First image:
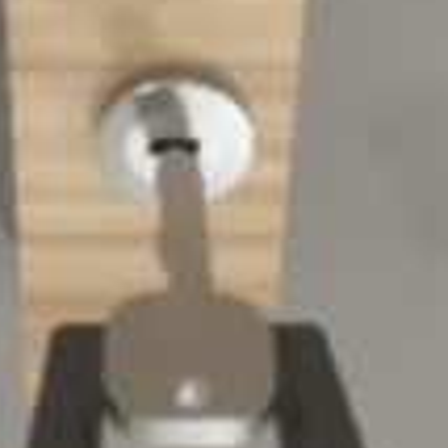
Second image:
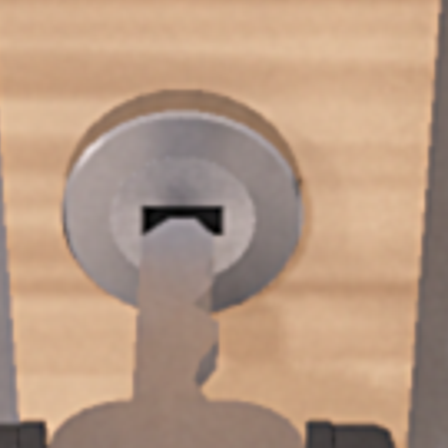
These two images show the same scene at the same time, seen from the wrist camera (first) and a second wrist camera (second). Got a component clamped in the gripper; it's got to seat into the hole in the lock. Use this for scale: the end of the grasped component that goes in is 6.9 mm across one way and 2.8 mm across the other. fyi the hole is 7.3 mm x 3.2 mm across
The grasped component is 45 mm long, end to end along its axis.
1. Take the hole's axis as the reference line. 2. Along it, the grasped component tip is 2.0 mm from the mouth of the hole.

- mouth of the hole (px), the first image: [174, 147]
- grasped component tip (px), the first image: [175, 157]
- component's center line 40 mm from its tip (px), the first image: [190, 395]
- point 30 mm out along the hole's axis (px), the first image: [184, 312]
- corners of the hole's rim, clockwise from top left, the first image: [147, 138], [202, 138], [201, 157], [147, 157]
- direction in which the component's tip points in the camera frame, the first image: [0.00, -0.52, 0.85]
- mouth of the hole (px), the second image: [182, 220]
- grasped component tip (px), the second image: [182, 232]
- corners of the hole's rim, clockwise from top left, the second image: [141, 204], [223, 204], [223, 235], [141, 235]
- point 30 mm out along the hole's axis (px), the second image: [177, 431]
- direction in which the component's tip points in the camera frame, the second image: [0.00, -0.52, 0.85]
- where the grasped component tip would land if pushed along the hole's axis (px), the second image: [182, 220]
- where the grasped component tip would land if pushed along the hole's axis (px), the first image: [174, 147]
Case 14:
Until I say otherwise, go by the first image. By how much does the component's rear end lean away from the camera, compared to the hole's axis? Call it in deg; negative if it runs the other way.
0
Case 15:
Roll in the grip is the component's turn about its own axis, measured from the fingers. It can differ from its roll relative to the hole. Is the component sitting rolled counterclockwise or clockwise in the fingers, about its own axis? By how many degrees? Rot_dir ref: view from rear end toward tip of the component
0 deg
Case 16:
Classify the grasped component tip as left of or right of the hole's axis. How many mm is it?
0.0 mm
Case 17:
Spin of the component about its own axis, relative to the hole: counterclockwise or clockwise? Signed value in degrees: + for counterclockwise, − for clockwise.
0
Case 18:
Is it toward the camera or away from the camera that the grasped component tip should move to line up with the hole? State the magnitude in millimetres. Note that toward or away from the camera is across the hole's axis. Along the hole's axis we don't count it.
0.0 mm
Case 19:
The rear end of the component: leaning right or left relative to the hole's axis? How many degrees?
0 deg
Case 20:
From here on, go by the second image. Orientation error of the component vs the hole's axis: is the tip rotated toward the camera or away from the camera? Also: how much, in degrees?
0 deg
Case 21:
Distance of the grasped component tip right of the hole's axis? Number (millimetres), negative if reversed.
0.0
